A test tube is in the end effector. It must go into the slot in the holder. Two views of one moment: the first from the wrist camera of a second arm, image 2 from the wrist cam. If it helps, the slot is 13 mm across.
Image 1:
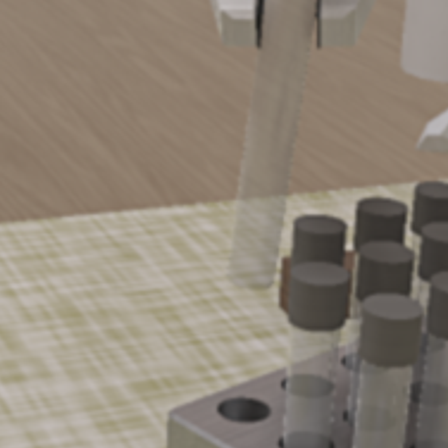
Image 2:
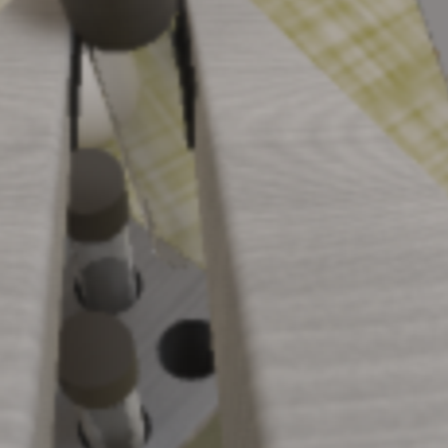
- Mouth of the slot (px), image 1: (244, 410)
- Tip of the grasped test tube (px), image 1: (249, 281)
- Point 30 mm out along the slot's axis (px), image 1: (250, 293)
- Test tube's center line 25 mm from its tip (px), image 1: (265, 172)
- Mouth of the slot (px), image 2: (192, 349)
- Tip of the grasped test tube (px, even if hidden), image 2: (185, 241)
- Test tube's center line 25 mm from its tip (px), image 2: (166, 170)
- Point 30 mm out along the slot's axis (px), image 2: (188, 285)
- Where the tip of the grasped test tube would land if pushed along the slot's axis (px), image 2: (190, 322)
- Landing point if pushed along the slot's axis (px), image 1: (241, 421)
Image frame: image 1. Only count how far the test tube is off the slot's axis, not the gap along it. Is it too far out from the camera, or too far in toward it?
Too far in toward the camera, 5.7 mm.
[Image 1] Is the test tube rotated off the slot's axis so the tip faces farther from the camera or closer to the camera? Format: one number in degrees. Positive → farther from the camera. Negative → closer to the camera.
-2
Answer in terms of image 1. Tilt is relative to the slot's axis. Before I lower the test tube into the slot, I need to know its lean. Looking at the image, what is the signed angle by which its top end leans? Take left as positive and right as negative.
-5°
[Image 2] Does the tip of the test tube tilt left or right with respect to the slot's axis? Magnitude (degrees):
5 degrees right
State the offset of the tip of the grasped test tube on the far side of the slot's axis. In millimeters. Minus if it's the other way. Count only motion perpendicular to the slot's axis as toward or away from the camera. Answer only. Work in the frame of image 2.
5.8
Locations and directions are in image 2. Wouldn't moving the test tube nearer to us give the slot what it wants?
Yes
